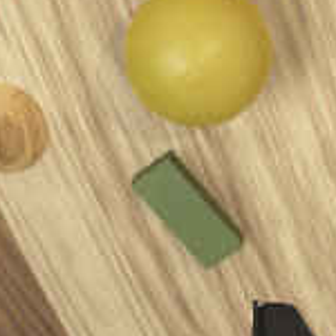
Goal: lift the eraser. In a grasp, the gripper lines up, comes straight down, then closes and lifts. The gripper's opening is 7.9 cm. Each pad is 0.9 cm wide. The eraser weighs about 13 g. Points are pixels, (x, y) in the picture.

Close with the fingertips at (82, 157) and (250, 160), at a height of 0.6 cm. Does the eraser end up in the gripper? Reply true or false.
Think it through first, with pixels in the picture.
Way in: clear.
The fingers overlap it by 0.7 cm from their tips.
They meet a corner or a slope.
That's too steep for friction to hold.
Answer: false
